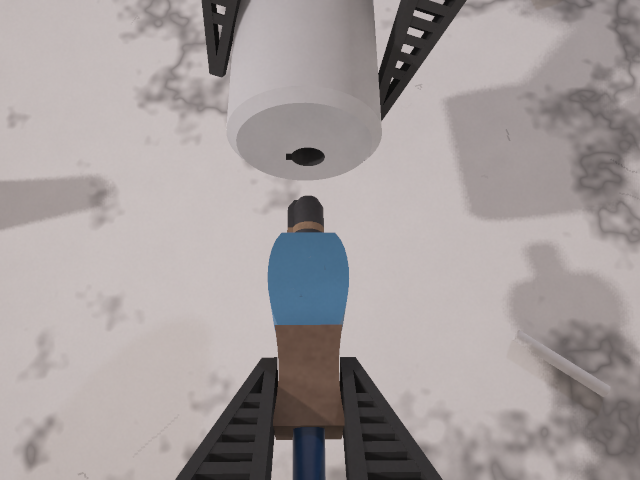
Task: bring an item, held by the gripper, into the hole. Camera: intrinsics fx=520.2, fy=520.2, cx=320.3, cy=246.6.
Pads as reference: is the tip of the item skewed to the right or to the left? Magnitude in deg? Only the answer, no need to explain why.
0 degrees

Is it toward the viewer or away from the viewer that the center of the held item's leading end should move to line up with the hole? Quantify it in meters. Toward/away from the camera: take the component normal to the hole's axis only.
toward, 0.0022 m

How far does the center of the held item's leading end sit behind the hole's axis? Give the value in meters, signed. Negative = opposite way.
0.0022

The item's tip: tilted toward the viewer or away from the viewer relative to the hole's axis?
away

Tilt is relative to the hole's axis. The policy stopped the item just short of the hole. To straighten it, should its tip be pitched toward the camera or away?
Its tip should be pitched toward the camera.

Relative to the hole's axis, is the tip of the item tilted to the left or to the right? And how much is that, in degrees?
0 degrees

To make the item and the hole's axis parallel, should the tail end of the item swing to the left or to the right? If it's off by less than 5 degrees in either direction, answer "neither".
neither

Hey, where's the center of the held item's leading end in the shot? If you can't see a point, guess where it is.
[308, 201]

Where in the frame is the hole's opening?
[307, 157]

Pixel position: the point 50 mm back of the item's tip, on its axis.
[308, 417]

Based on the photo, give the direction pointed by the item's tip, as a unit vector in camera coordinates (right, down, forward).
[-0.01, -0.87, 0.49]

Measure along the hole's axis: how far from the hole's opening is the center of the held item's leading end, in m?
0.0110 m

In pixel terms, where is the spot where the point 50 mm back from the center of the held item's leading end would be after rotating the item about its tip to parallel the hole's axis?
[307, 421]

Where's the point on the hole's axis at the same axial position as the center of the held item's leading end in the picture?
[307, 196]

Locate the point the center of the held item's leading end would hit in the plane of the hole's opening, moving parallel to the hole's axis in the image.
[308, 162]
